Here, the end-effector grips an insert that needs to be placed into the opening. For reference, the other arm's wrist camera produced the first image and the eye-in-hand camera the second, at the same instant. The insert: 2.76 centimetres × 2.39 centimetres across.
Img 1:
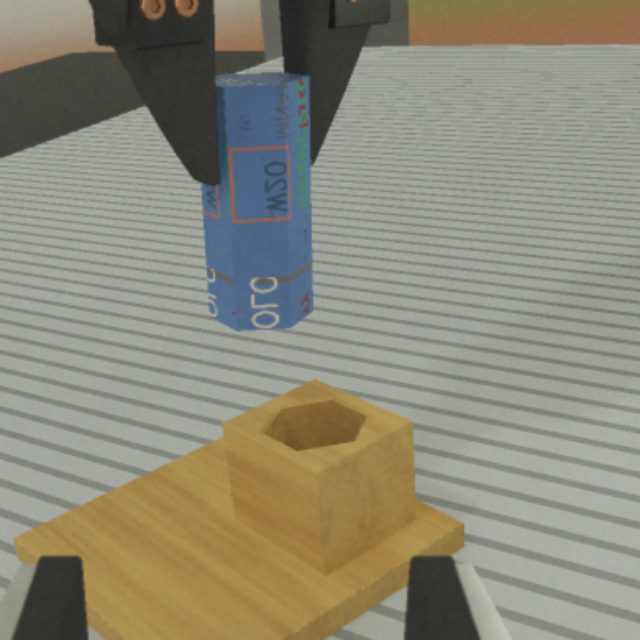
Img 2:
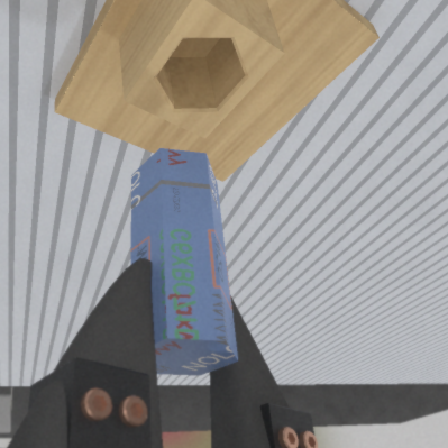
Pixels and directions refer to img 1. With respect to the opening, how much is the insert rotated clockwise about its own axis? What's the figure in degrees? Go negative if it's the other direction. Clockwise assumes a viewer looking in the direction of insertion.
6
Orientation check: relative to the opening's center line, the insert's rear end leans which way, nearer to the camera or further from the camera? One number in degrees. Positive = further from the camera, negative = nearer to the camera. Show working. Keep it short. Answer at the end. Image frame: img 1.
If it were straight, the insert would be seen about 67° from end-on
It's seen about 70° from end-on
Its rear end leans 70 - 67 = 3° further from the camera, so its leading end points nearer to the camera
Answer: 3
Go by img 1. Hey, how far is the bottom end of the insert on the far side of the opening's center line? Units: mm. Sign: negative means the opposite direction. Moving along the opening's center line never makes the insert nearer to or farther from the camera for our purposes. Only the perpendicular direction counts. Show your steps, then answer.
Img 1: leading end at [261, 313], opening at [315, 422]
Img 2: leading end at [175, 179], opening at [201, 77]
Let g be the gap along the axis, d the offset away from img 1's camera, and s the offset to the right in img 1
s ≈ -11.4 mm
In img 1 it looks 29.8 mm out along the axis: 0.87 g + 0.49 d + 0.01 s = 29.8
In img 2 it looks -14.1 mm across the axis (right is positive): -1.0 d - 0.06 s = -14.1
Solving: g = 26.1 mm, d = 14.8 mm
Answer: 14.8
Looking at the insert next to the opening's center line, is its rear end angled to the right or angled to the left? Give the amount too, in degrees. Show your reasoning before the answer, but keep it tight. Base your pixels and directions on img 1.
Leading end at [261, 313]
50 mm back along its center line: [253, 120]
If it were straight, that would be at [240, 123]
The difference has a component of 12.7 px to the right
At about 4.11 px/mm, that's 12.7 / 4.11 = 3.1 mm
Its rear end leans asin(3.1 / 50) = 4° that way, so its leading end points to the left
Answer: right, 4°
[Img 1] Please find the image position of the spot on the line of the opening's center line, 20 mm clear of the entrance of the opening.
[309, 353]
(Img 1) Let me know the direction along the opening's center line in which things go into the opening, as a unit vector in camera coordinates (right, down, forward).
[0.11, 0.88, 0.46]
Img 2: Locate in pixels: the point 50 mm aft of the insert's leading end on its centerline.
[183, 323]
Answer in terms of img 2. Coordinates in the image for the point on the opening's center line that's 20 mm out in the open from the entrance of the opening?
[210, 124]
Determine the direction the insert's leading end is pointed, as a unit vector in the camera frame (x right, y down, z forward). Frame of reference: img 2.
[-0.02, -0.87, 0.49]
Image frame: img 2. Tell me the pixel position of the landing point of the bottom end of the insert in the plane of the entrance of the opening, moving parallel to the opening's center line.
[166, 120]
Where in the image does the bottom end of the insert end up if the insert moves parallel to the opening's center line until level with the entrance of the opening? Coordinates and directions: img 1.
[270, 400]
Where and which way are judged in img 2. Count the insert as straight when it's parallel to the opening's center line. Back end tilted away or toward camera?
toward
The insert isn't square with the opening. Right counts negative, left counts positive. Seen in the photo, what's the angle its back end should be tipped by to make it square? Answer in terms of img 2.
-3°
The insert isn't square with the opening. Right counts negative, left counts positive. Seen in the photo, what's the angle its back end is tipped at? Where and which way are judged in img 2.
3°
